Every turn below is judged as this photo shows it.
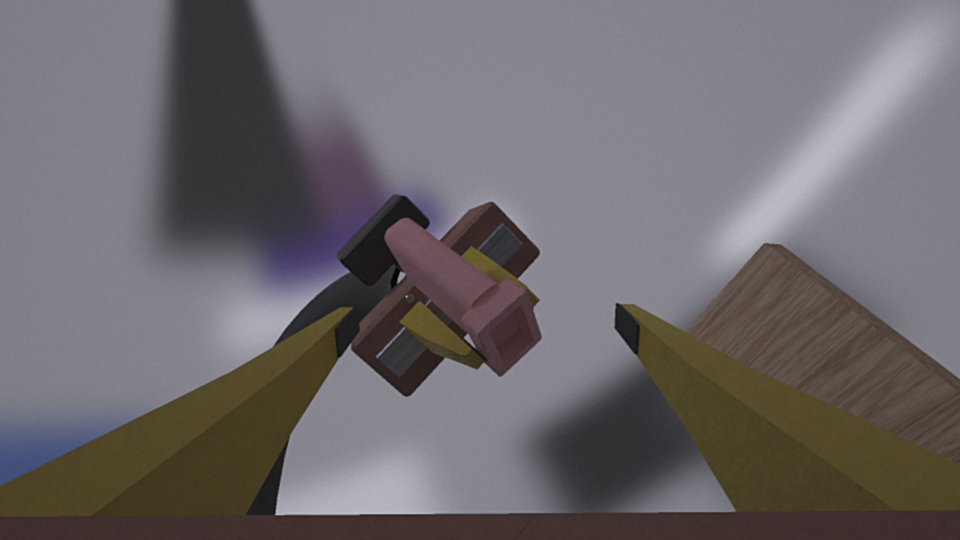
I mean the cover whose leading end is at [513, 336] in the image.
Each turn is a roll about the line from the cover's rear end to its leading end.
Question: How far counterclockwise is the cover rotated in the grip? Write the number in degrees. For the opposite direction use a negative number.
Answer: -10
